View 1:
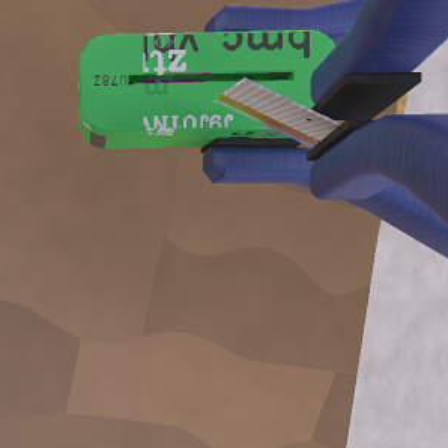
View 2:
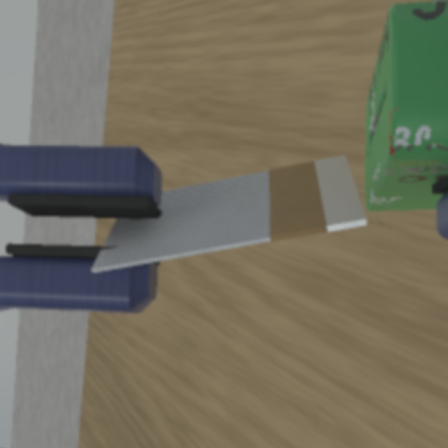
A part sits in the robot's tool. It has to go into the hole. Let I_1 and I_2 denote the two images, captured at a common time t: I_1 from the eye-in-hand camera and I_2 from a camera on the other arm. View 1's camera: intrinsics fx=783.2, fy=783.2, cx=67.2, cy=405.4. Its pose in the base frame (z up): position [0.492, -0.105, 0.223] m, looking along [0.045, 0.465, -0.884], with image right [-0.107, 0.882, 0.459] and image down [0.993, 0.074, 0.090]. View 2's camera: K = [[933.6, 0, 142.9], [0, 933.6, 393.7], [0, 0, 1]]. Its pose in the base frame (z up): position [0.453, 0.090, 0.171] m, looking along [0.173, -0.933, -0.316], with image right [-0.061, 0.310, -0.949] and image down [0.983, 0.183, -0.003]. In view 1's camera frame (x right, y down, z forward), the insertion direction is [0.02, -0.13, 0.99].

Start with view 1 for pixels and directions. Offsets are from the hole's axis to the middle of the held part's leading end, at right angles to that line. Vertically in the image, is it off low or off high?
Low
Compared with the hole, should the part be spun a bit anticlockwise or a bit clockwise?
anticlockwise
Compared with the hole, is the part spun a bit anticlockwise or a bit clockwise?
clockwise
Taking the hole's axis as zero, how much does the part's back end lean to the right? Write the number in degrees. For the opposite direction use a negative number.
-1
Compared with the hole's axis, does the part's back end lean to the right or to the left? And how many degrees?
left, 1°
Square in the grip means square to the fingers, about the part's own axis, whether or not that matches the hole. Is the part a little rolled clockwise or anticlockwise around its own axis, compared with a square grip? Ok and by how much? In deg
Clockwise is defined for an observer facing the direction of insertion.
clockwise, 25°
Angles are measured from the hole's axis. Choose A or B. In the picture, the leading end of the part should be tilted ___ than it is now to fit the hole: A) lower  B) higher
A
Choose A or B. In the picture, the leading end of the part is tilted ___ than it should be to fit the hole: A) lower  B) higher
B
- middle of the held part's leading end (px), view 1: [288, 134]
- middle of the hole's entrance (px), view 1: [210, 77]
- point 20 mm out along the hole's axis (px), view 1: [232, 40]
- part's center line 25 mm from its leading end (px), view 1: [326, 125]
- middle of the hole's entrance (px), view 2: [376, 118]
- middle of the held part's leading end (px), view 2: [354, 185]
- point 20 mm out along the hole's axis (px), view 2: [222, 125]
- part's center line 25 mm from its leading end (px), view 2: [147, 224]
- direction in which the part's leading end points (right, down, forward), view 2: [0.97, -0.15, -0.20]
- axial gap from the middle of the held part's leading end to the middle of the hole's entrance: 3.4 mm
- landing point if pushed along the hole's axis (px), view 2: [384, 184]
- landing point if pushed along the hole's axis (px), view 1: [283, 138]
